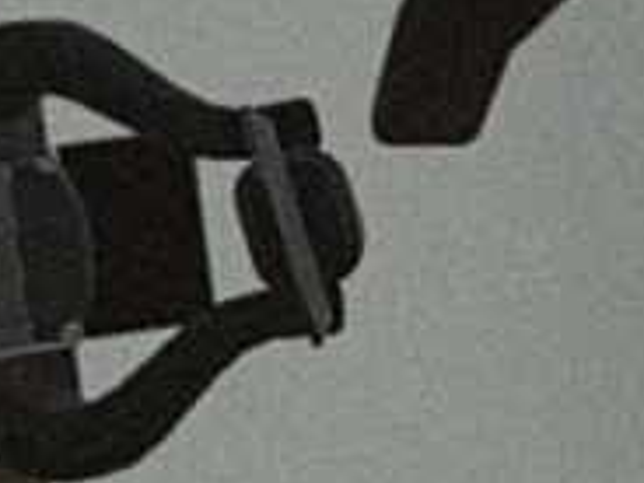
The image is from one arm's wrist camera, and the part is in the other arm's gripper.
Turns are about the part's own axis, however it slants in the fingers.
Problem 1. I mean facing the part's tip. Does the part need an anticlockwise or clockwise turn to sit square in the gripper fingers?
Clockwise
